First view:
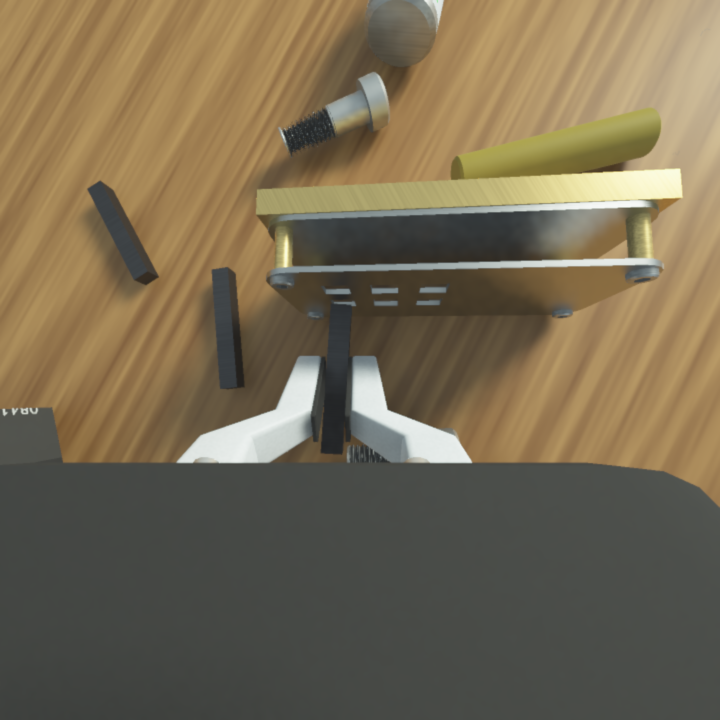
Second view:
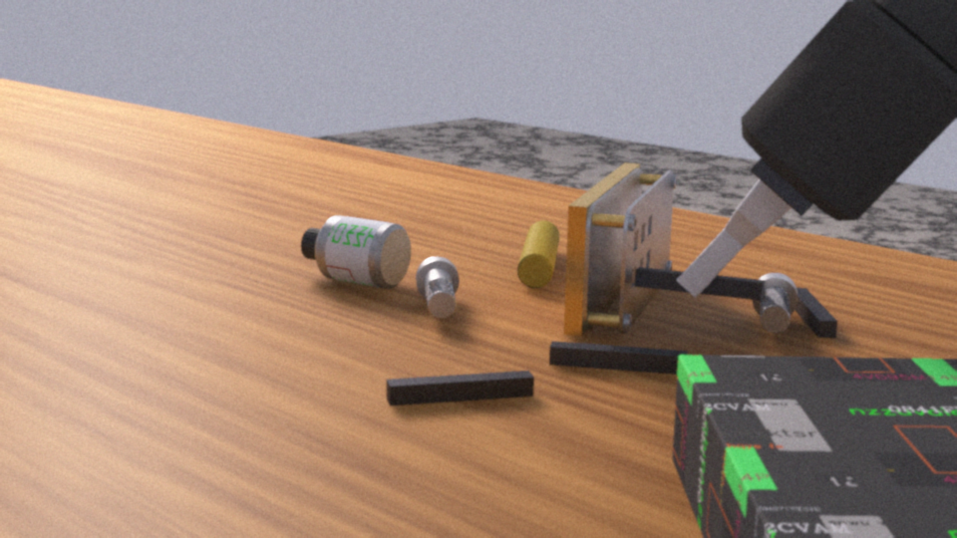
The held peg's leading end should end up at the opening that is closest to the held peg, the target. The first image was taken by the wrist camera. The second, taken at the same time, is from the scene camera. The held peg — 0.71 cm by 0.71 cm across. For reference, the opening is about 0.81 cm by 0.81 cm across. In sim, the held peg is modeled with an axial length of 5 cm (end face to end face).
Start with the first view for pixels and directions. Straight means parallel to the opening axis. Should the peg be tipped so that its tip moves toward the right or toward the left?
Its tip should move toward the left.
